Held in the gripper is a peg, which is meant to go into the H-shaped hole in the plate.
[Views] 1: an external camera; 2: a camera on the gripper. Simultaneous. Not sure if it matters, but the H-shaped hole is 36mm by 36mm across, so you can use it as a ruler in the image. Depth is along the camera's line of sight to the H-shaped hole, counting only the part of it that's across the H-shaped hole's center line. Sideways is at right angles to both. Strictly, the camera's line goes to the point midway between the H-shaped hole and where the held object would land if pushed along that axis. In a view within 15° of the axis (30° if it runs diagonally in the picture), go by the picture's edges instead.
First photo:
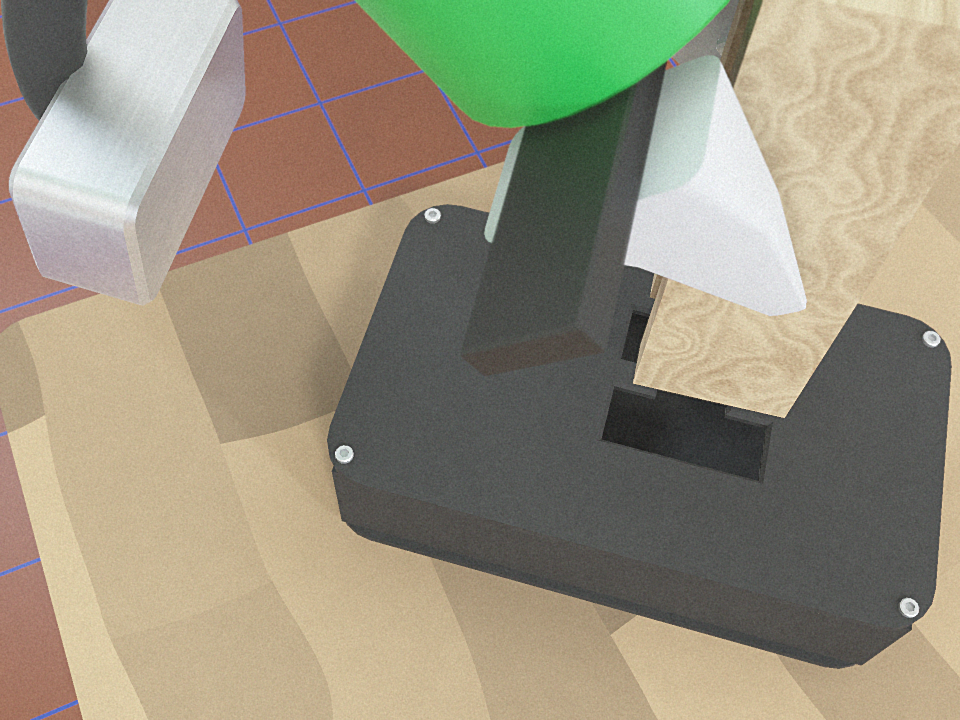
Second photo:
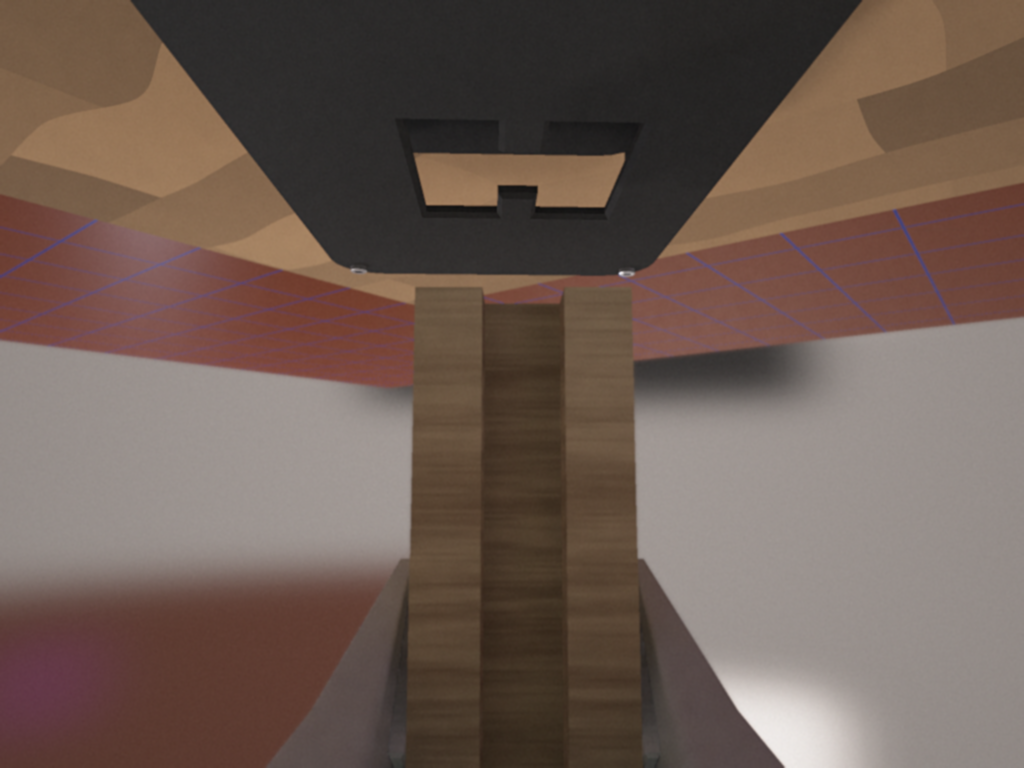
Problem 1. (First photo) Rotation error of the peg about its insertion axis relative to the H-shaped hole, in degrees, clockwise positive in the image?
-1.9

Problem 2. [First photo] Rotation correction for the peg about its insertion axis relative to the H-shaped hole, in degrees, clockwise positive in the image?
+1.9
